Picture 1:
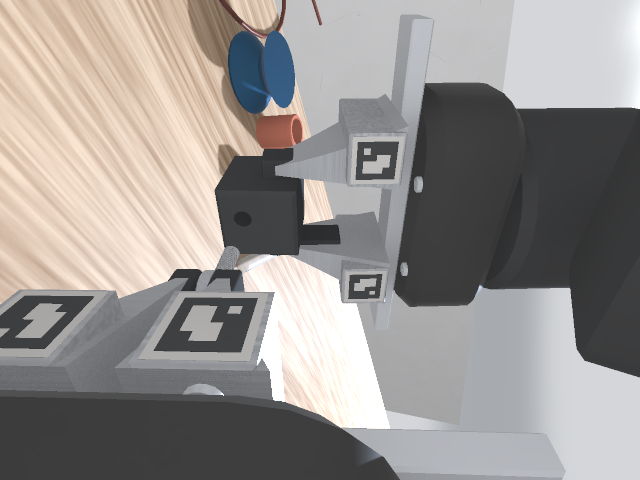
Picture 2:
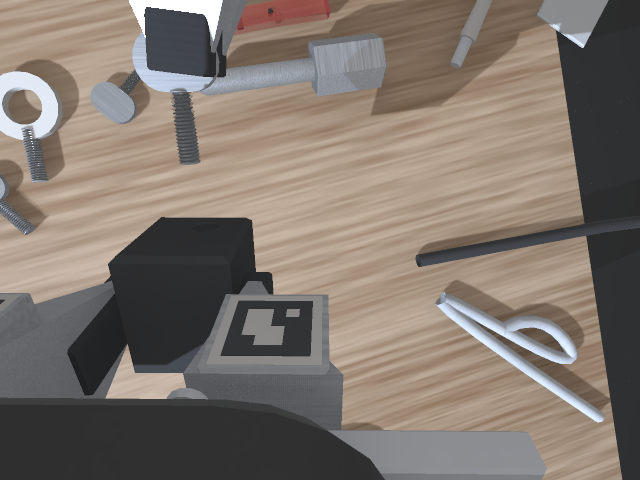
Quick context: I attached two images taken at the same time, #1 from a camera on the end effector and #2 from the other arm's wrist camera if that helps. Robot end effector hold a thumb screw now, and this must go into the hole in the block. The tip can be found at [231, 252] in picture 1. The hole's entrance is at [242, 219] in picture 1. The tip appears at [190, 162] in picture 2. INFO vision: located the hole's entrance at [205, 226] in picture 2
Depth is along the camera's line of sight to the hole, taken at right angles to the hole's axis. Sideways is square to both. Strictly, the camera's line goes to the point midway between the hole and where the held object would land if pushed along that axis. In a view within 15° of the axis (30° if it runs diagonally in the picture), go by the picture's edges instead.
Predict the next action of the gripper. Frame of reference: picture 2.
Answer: Shift the thumb screw 1.6 mm right and 0.6 mm towards the camera. Then slide it straight in.
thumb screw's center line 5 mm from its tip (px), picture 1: [227, 262]
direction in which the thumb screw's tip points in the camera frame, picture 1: [0.05, -0.57, 0.82]
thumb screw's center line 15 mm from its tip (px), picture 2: [181, 95]
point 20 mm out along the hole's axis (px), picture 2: [195, 146]
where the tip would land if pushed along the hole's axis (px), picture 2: [198, 226]
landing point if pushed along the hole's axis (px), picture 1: [242, 223]
